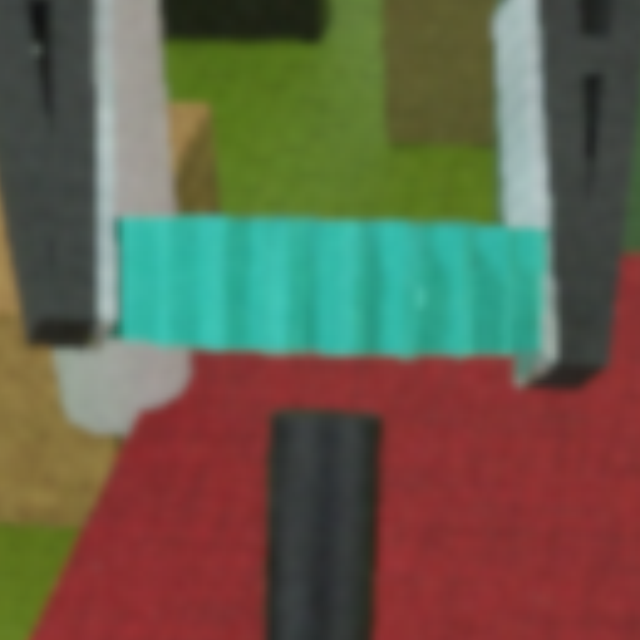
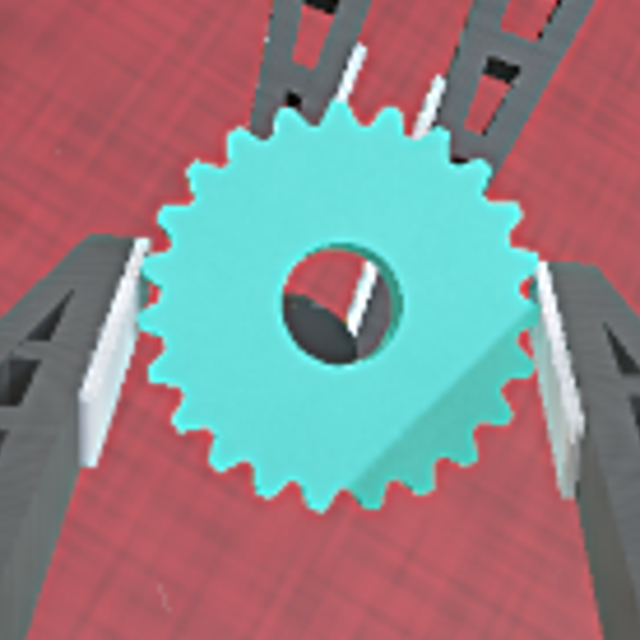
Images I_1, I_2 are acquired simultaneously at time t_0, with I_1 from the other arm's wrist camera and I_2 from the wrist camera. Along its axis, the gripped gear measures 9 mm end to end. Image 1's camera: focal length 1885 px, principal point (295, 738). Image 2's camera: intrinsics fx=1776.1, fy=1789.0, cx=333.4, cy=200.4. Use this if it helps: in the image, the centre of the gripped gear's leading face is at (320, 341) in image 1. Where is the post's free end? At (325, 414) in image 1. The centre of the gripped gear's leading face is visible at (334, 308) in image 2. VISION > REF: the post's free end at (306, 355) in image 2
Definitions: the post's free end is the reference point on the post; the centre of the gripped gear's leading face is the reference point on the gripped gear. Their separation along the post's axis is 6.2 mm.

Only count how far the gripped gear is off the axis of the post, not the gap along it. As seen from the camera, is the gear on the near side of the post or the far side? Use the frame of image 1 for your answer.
near
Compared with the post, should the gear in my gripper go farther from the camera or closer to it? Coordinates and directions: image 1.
It should go farther from the camera.
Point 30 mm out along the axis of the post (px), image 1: (337, 35)
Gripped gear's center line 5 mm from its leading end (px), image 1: (322, 277)
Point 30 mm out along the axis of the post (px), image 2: (327, 351)
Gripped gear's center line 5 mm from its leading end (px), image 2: (338, 306)
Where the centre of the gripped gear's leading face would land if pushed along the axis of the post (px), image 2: (329, 310)
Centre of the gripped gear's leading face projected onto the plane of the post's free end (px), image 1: (318, 419)
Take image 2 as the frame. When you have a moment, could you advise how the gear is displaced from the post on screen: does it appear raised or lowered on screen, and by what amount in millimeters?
Raised, 4 mm
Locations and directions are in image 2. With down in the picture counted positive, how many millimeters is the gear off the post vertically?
-4 mm
